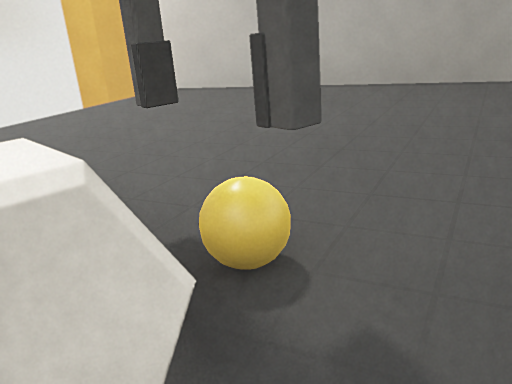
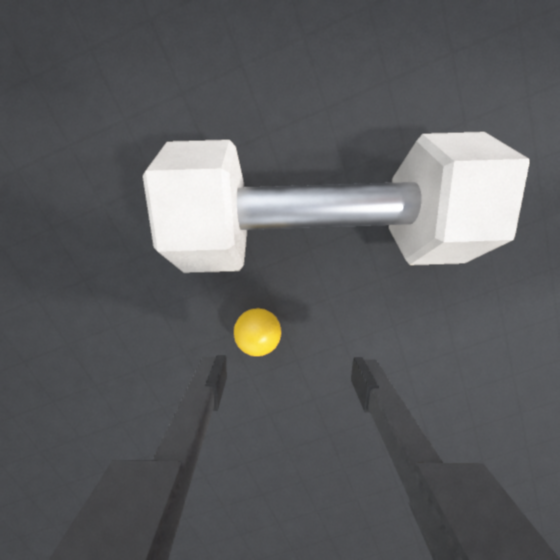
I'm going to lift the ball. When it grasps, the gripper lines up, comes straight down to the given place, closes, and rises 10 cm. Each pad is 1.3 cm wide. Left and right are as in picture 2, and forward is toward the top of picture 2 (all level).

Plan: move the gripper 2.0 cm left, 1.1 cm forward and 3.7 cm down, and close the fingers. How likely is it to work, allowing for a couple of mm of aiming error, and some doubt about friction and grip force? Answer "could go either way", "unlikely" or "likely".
likely

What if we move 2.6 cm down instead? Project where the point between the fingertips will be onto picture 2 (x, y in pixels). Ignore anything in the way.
(287, 345)

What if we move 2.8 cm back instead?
(289, 407)

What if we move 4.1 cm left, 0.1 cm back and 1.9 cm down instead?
(225, 353)

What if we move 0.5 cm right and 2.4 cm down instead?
(295, 347)

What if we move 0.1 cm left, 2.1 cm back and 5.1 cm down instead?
(284, 354)

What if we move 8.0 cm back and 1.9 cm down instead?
(287, 448)

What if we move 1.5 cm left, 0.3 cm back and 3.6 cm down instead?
(265, 343)

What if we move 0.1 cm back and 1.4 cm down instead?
(288, 356)
